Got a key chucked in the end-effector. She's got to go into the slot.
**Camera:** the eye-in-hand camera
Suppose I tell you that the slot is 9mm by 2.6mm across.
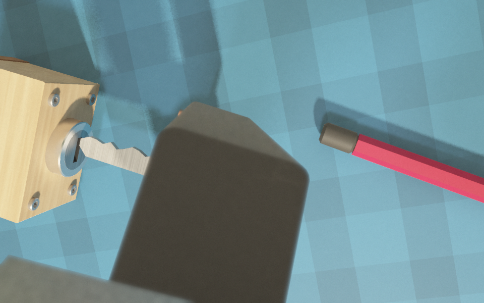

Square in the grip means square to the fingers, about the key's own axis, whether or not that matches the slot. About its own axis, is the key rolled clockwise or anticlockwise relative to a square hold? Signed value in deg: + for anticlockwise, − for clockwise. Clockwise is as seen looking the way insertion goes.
-10
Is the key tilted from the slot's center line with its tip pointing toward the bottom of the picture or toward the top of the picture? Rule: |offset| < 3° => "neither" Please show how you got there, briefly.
Tip at (81, 141)
20 mm back along its center line: (134, 158)
If it were straight, that would be at (134, 158)
The difference has a component of 0.0 px toward the bottom of the picture
At about 2.98 px/mm, that's 0.0 / 2.98 = 0.0 mm
Its back end leans asin(0.0 / 20) = 0° that way
So: neither
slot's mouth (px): (77, 149)
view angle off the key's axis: 62°
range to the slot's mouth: 16.4 cm
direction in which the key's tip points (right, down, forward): [-0.95, -0.29, 0.15]
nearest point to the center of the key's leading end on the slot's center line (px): (80, 150)
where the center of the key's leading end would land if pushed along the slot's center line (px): (78, 140)
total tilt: 0°
